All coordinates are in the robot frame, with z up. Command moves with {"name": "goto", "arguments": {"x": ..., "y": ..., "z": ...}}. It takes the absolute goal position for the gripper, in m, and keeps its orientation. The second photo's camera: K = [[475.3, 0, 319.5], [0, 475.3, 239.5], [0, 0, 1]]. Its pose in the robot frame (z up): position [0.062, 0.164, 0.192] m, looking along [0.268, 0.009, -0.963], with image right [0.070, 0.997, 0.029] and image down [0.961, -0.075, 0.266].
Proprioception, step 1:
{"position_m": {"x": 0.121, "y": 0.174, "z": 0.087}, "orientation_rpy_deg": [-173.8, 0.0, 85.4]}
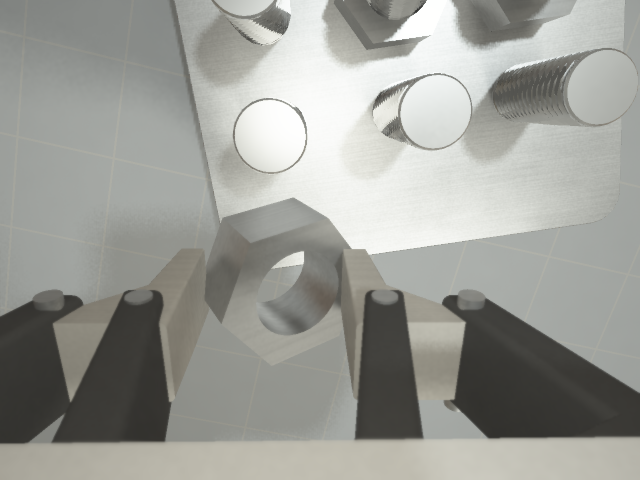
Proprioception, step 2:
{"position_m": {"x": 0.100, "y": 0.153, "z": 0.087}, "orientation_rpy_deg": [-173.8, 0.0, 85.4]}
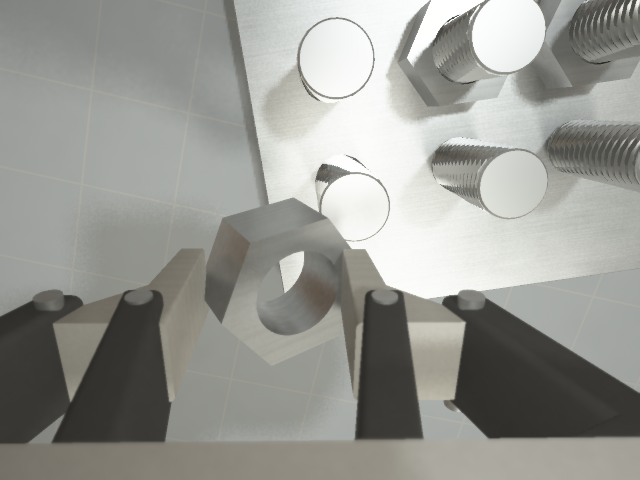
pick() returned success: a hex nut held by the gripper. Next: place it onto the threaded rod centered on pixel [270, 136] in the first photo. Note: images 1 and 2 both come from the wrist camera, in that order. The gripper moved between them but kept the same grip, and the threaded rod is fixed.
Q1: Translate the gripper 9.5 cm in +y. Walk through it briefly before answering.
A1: Now at {"x": 0.100, "y": 0.153, "z": 0.087}
Move by {"x": 0.000, "y": 0.095, "z": 0.000}
x: 0.100 + 0.000 = 0.100
y: 0.153 + 0.095 = 0.248
z: 0.087 + 0.000 = 0.087
=> {"name": "goto", "arguments": {"x": 0.100, "y": 0.248, "z": 0.087}}
